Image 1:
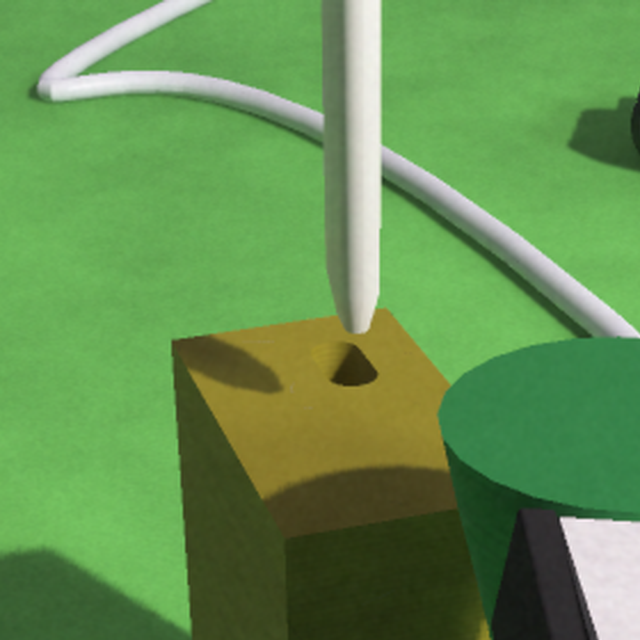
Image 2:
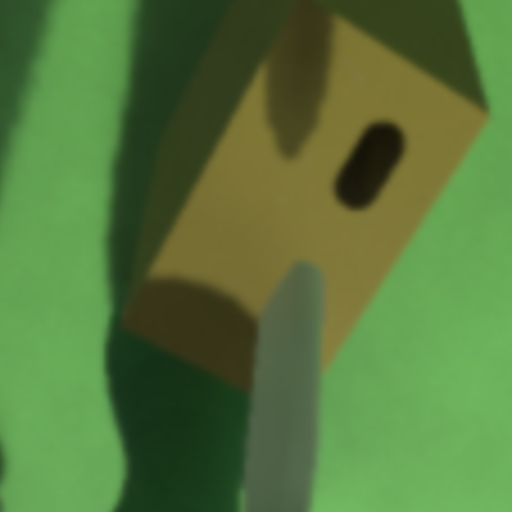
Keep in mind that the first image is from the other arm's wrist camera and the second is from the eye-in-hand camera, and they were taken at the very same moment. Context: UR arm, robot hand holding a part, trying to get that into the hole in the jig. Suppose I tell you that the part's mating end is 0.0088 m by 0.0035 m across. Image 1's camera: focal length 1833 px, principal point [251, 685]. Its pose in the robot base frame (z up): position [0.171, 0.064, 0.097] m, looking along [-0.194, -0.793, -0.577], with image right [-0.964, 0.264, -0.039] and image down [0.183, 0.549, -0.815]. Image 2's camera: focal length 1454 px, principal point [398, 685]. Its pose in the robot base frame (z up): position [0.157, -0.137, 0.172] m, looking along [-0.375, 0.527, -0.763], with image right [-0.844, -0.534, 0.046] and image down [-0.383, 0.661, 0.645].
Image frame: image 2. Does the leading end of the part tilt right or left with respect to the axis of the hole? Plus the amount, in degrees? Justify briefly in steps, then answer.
Leading end at [292, 281]
30 mm back along its center line: [282, 437]
If it were straight, that would be at [289, 431]
The difference has a component of 7.6 px left
At about 11.4 px/mm, that's 7.6 / 11.4 = 0.7 mm
Its back end leans asin(0.7 / 30) = 1° that way, so its leading end points right
Final answer: right, 1°
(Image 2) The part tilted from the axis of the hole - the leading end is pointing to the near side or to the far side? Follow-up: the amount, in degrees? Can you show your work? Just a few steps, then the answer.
If it were straight, the part would be seen about 25° from end-on
It's seen about 26° from end-on
Its back end leans 26 - 25 = 1° to the far side, so its leading end points to the near side
Final answer: near side, 1°
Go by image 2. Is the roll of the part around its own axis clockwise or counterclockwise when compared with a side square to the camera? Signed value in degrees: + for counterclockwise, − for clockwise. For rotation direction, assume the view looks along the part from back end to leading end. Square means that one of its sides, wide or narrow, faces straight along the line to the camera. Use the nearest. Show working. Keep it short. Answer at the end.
Across its leading end, its midline runs from [284, 275] to [301, 287]
Square to the camera, that would run from [282, 280] to [303, 282]
So it's rolled about 31° clockwise
Final answer: -31
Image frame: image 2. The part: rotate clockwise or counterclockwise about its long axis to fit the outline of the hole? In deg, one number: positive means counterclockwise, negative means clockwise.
5
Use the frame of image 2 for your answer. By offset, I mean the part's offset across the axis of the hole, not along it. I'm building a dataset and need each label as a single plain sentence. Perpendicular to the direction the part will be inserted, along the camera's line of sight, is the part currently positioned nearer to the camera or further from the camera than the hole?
It is positioned further from the camera.
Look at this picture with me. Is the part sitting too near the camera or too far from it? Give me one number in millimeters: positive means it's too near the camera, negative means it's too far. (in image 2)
-8.2 mm
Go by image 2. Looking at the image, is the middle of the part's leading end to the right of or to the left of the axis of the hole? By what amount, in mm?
left, 8.3 mm
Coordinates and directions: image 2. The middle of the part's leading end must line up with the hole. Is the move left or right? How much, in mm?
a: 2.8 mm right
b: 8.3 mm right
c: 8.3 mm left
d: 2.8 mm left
b
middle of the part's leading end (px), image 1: [352, 320]
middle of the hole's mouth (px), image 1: [343, 363]
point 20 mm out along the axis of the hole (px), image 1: [341, 159]
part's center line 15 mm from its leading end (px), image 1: [351, 154]
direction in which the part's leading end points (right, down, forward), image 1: [0.04, 0.80, 0.60]
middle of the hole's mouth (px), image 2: [369, 166]
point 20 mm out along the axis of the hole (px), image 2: [375, 246]
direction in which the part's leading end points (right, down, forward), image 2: [-0.02, -0.66, 0.75]
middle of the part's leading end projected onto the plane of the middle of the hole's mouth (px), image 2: [293, 242]
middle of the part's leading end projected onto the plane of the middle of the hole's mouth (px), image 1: [353, 418]
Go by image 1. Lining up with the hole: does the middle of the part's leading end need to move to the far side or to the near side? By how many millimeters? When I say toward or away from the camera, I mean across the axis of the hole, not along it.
far side, 11.6 mm
